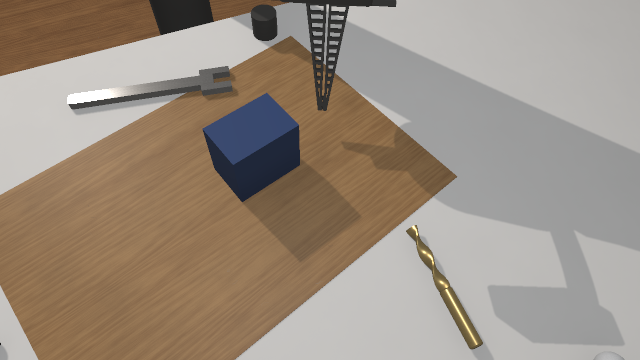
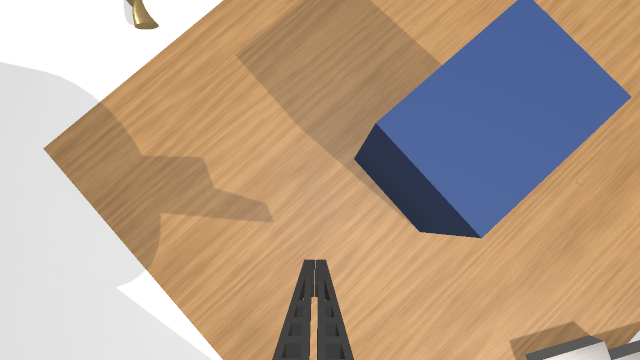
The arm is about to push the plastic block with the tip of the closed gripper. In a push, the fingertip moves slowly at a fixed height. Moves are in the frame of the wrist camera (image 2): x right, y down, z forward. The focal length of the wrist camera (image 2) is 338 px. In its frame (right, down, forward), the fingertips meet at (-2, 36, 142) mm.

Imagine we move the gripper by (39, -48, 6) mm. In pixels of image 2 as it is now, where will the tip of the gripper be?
(405, 153)

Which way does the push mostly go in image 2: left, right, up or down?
up

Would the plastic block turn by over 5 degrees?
Yes.

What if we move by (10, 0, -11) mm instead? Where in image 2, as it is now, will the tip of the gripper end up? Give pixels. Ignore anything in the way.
(340, 273)

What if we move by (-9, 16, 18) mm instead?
(296, 290)

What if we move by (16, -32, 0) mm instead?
(353, 190)

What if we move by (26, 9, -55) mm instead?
(412, 357)
